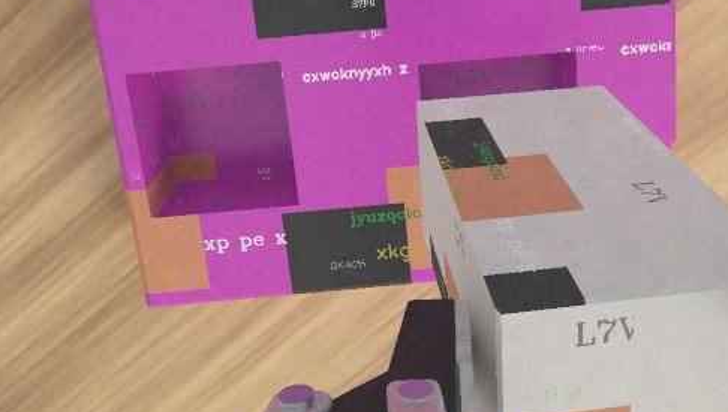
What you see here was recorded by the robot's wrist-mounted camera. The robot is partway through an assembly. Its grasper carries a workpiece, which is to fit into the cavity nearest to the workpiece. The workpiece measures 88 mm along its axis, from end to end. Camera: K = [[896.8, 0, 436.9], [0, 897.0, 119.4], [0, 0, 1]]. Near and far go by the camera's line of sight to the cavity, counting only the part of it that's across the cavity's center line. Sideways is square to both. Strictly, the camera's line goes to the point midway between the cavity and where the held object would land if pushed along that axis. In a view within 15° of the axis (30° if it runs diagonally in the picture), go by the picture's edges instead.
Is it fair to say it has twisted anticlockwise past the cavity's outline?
No
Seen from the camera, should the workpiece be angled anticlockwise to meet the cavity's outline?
Yes
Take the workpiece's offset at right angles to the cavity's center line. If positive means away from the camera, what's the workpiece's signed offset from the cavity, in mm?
-3 mm
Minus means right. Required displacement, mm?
-1 mm
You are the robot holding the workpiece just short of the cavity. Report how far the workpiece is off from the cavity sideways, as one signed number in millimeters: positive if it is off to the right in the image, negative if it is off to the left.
-1 mm
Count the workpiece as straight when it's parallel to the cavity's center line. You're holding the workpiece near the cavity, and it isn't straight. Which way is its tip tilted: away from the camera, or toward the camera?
toward
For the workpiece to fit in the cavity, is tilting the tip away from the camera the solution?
Yes
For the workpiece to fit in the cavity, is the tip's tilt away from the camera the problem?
No
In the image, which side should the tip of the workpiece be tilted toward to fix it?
Right
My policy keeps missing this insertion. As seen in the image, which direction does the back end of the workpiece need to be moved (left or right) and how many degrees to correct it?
Left, 4 degrees
